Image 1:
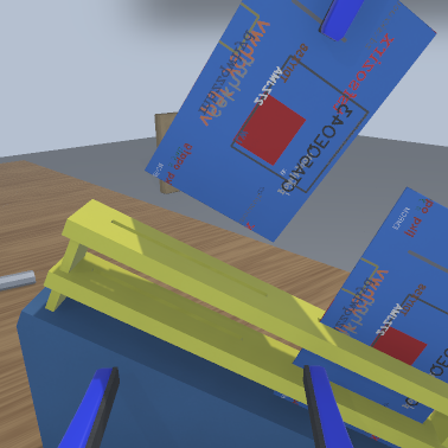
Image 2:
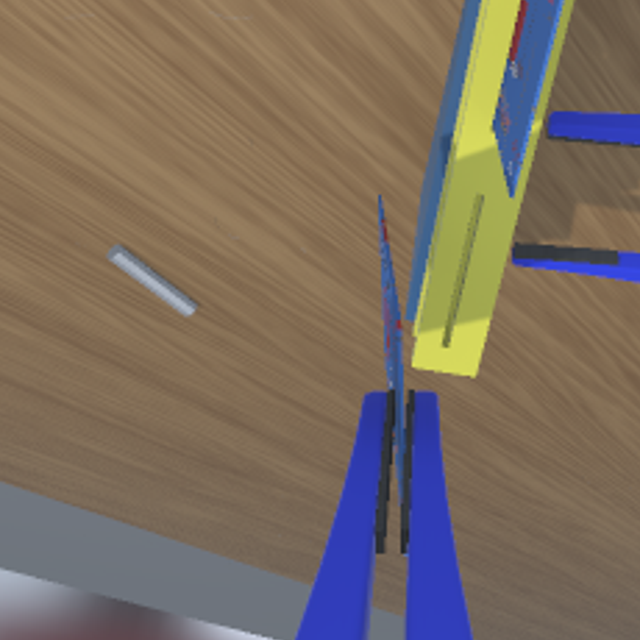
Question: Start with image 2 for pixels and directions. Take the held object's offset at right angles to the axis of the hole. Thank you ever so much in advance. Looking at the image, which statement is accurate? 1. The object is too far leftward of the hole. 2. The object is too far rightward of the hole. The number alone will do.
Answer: 1
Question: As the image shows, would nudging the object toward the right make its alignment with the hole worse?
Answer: No
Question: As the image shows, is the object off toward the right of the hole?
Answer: No
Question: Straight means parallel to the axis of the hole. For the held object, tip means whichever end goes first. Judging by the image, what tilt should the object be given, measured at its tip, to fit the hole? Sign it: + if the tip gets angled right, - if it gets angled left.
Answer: 6°
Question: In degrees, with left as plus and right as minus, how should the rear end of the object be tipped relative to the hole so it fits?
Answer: +6°
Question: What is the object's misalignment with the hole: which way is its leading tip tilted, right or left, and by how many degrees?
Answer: Left, 6 degrees
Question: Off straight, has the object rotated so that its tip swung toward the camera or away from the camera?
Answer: Away from the camera
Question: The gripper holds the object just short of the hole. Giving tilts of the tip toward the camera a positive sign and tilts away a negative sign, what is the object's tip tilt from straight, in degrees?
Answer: -7°
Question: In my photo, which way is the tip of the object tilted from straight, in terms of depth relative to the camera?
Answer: Away from the camera
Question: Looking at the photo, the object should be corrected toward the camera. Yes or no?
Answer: No
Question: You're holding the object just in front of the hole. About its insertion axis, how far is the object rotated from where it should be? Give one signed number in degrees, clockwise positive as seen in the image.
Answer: -11°
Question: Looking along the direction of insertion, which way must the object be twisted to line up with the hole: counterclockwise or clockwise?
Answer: clockwise
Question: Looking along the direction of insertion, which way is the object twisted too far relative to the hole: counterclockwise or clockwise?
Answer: counterclockwise
